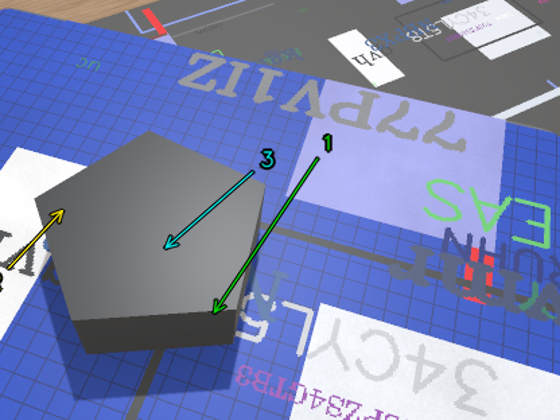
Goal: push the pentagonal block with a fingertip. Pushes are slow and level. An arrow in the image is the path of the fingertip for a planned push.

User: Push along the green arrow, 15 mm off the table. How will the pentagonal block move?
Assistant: It slides, and turns clockwise by about 15° (seen from above).
